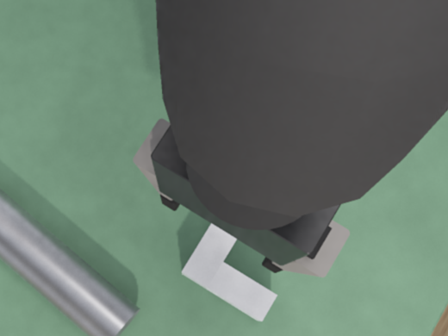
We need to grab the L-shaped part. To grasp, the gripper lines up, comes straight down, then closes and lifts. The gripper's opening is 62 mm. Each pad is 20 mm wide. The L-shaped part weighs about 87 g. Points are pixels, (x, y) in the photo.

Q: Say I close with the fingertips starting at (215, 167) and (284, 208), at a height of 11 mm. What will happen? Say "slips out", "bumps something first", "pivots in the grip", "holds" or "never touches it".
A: holds
